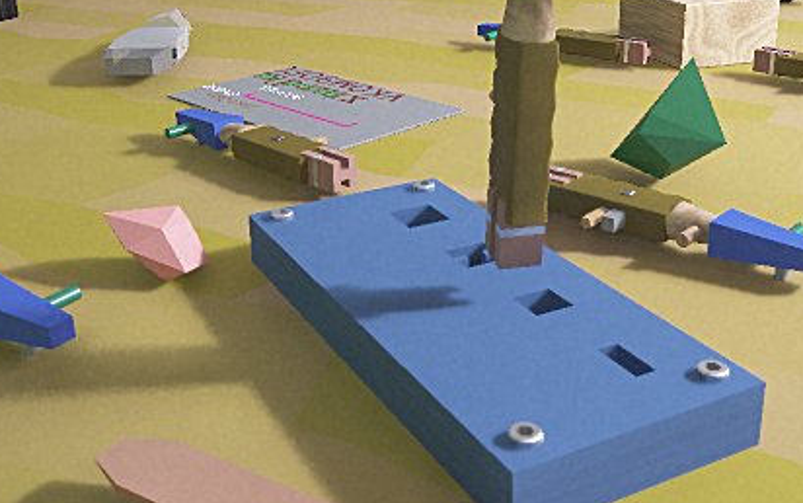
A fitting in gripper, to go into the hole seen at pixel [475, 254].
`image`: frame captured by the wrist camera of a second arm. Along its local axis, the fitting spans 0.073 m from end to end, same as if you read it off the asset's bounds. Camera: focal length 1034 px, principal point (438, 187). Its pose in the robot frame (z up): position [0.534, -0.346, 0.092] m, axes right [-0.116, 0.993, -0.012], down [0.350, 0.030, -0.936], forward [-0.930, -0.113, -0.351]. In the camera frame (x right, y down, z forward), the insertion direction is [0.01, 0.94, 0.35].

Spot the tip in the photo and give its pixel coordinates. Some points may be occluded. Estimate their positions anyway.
(512, 257)
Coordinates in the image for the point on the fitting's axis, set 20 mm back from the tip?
(519, 150)
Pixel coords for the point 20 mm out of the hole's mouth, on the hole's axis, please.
(475, 155)
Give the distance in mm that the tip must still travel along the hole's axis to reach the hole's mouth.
7 mm
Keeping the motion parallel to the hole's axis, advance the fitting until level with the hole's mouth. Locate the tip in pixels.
(512, 295)
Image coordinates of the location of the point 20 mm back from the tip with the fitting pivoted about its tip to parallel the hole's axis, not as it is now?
(514, 147)
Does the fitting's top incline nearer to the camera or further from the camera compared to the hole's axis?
nearer
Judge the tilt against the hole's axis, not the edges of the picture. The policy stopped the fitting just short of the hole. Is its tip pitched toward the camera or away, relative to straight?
Its tip is pitched away from the camera.
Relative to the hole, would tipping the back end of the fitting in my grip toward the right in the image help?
No
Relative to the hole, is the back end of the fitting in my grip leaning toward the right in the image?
Yes
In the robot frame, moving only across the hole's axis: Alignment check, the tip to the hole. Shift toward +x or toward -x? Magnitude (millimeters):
-x, 16 mm
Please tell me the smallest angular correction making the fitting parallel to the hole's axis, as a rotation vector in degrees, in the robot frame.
[3, -3, 0]
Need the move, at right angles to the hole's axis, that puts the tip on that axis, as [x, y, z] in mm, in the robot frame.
[-16.5, -7.8, 0.0]
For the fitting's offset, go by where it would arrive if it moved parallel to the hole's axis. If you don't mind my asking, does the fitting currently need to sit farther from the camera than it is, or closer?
farther
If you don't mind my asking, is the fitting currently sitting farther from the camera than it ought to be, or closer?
closer
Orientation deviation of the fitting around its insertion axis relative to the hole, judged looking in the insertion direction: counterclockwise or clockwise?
clockwise
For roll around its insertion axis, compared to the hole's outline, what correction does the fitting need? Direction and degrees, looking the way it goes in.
Counterclockwise 14°
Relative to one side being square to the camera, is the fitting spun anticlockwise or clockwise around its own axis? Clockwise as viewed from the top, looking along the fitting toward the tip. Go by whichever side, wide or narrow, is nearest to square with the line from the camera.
anticlockwise
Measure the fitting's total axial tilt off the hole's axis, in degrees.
4°
